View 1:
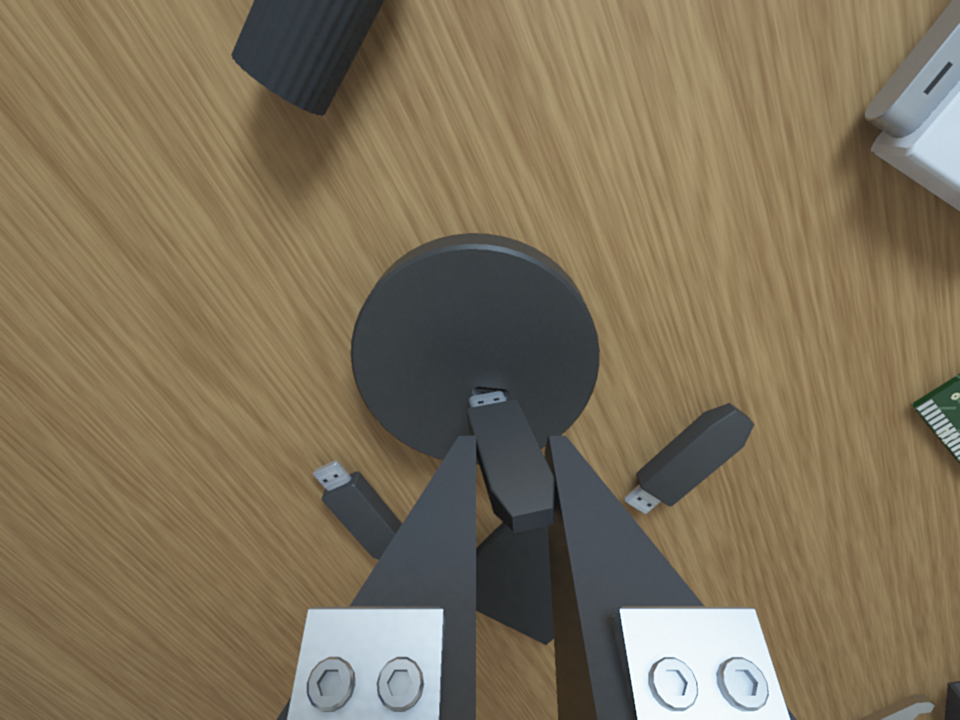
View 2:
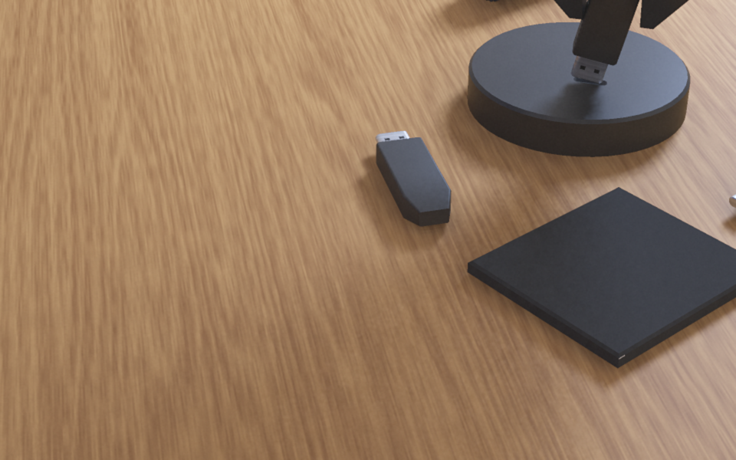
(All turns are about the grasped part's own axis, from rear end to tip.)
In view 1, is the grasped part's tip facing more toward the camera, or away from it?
away

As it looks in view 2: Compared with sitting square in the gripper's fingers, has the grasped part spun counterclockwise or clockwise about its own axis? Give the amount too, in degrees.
5 deg counterclockwise

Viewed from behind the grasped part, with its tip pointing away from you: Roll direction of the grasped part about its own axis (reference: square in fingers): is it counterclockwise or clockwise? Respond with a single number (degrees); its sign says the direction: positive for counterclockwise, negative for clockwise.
+5

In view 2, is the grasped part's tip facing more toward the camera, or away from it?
away

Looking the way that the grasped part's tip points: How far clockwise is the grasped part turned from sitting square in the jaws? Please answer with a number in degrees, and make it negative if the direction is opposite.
-5
